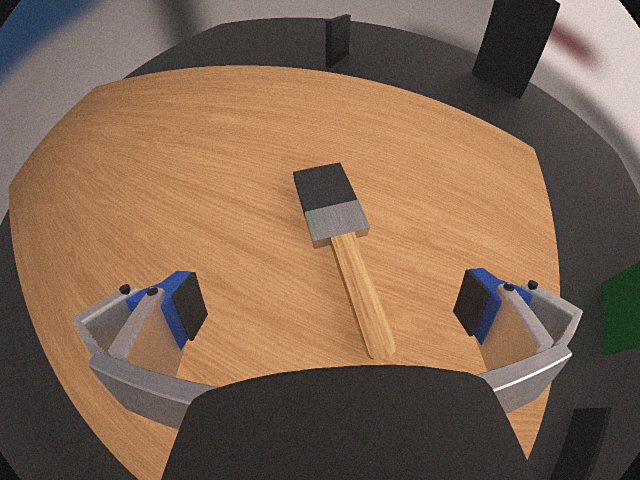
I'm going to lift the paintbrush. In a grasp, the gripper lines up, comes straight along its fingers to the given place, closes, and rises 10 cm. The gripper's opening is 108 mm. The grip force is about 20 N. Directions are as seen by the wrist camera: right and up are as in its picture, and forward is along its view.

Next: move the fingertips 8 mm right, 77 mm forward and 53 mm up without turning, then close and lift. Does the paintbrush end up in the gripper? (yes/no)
no

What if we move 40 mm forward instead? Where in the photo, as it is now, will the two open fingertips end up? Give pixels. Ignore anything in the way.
(234, 279) and (421, 277)

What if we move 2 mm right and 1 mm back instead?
(205, 295) and (464, 291)

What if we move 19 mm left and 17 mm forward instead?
(184, 284) and (404, 286)

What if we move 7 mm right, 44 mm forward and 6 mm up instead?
(248, 268) and (430, 266)
